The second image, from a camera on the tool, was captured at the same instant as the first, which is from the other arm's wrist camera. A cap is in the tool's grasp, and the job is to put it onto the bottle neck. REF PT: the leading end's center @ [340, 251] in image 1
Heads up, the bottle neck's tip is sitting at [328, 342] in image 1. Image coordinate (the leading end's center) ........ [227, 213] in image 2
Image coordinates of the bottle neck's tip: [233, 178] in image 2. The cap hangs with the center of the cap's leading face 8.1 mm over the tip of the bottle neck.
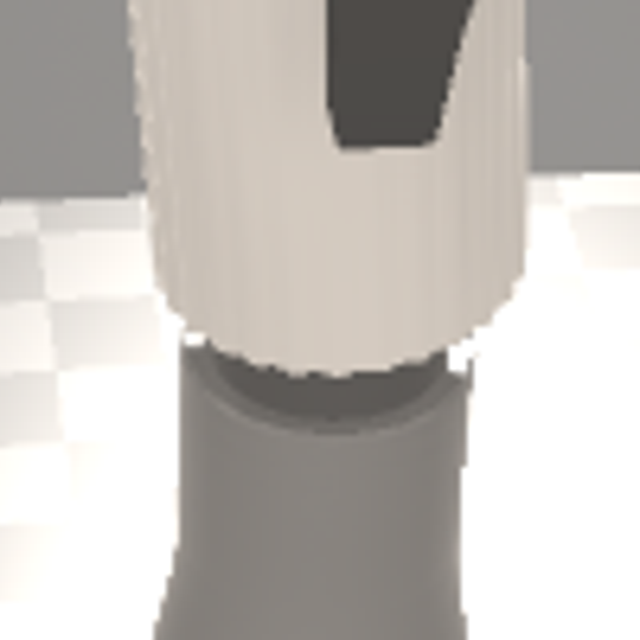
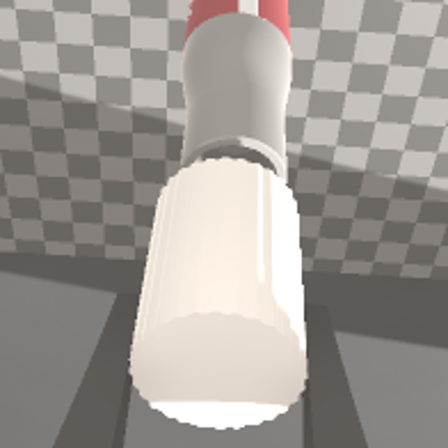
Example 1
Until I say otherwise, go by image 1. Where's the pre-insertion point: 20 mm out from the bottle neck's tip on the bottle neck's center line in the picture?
[342, 89]
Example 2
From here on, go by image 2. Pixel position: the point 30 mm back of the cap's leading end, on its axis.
[218, 367]
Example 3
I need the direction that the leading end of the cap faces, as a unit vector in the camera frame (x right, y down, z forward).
[0.04, -0.51, 0.86]
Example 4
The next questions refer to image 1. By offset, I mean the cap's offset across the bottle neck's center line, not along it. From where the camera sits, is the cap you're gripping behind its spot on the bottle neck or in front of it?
In front
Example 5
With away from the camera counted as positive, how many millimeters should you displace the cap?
0.8 mm
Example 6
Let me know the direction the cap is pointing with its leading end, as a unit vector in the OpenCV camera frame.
[0.06, 0.74, 0.67]
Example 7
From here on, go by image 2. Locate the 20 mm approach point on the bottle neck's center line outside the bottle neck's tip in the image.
[230, 270]
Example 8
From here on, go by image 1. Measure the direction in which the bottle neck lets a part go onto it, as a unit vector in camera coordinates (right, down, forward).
[-0.02, 0.75, 0.66]
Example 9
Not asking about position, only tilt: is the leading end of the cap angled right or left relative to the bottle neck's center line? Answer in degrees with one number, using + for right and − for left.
4.9
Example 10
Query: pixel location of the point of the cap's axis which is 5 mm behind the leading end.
[337, 189]
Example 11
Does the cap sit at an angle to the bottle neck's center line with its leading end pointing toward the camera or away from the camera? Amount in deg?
Away, 1.8°
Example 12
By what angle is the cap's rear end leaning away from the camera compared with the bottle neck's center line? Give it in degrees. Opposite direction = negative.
-1.8
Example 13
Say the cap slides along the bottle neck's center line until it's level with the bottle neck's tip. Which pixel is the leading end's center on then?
[335, 350]
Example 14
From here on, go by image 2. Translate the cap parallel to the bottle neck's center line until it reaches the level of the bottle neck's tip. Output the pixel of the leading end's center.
[228, 179]
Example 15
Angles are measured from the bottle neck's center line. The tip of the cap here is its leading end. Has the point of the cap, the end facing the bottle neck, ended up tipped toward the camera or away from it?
Away from it
